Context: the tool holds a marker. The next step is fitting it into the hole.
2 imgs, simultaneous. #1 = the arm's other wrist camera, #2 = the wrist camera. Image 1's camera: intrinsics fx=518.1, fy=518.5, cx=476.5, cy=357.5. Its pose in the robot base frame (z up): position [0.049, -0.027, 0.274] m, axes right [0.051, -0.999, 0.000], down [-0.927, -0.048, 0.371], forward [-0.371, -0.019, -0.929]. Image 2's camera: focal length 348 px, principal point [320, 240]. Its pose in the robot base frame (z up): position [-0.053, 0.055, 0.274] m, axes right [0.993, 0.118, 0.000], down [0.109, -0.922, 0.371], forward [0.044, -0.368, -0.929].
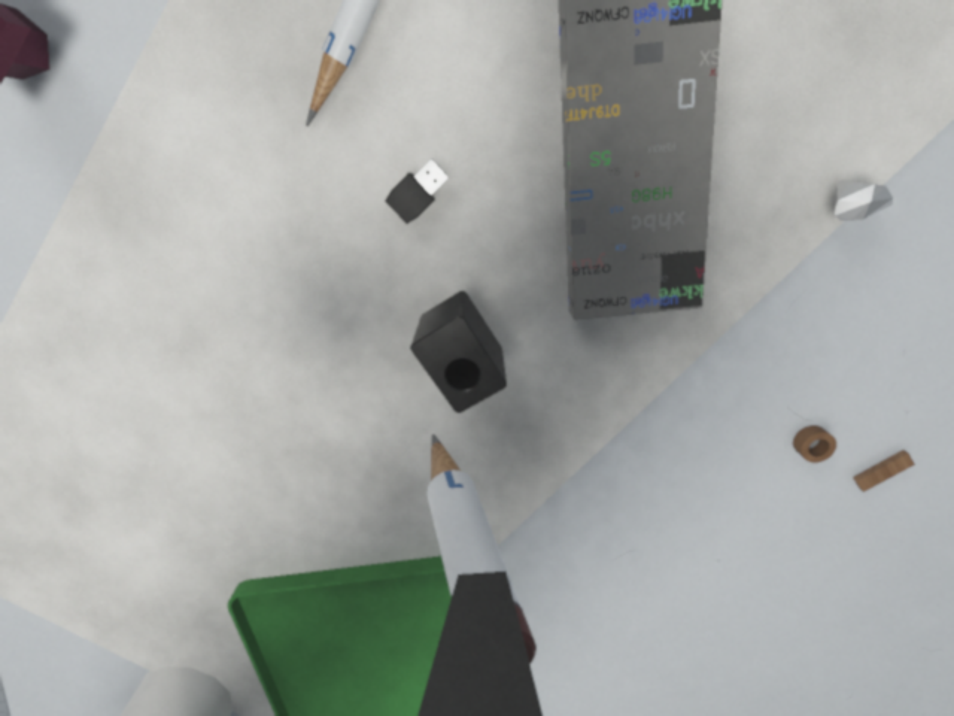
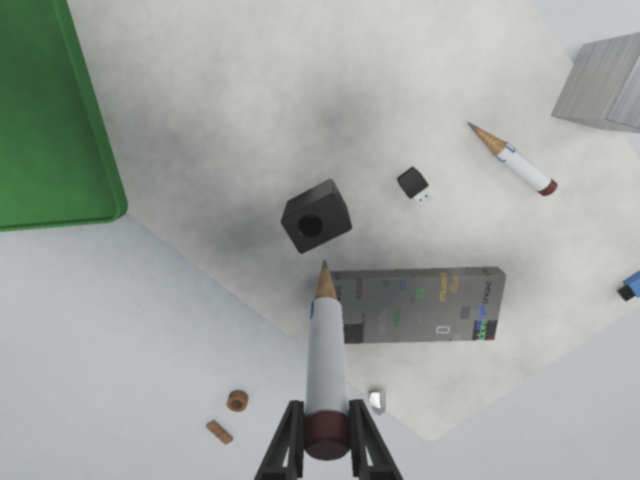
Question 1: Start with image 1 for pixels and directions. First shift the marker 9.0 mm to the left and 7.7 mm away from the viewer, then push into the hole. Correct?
No. That move goes the wrong way. Swing the marker's rear end 13.1° to the left and 2.2° away from the viewer, pivoting on its leading end. Move the marker 9.0 mm to the right and 7.7 mm away from the viewer. Then guide it straight in.
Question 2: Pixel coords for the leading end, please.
[433, 435]
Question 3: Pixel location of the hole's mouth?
[462, 375]
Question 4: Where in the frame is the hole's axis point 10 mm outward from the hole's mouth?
[462, 383]
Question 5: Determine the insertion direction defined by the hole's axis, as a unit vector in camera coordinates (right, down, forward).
[0.00, -0.37, 0.93]
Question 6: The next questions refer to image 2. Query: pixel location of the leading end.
[324, 260]
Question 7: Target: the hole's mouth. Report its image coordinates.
[310, 226]
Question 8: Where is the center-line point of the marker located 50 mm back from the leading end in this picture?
[325, 343]
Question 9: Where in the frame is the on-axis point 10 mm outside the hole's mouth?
[309, 231]
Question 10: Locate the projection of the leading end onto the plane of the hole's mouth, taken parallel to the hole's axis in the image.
[323, 216]
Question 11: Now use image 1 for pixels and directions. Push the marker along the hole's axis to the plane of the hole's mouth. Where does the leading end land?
[445, 358]
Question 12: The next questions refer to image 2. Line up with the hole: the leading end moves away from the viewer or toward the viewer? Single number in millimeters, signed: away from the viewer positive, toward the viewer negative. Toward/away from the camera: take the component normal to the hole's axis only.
7.7
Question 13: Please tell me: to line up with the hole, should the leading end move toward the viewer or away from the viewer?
Away
